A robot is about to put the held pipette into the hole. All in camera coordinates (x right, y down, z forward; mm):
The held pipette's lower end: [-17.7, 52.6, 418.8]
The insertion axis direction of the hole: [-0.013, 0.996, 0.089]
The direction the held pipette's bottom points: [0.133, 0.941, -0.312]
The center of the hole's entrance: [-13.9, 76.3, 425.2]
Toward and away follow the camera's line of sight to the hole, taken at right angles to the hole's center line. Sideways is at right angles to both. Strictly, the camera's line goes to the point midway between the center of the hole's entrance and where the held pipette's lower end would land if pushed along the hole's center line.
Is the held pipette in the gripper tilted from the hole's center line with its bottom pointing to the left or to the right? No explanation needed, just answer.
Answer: right

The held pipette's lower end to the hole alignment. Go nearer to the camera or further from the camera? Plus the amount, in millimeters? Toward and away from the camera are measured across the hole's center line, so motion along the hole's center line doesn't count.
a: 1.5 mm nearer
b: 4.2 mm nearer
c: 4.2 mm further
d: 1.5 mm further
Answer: c

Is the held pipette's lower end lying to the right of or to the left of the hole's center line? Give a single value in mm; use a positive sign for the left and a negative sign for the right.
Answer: +4.3

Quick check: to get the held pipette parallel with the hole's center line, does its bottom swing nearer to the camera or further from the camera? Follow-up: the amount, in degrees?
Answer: further, 24°
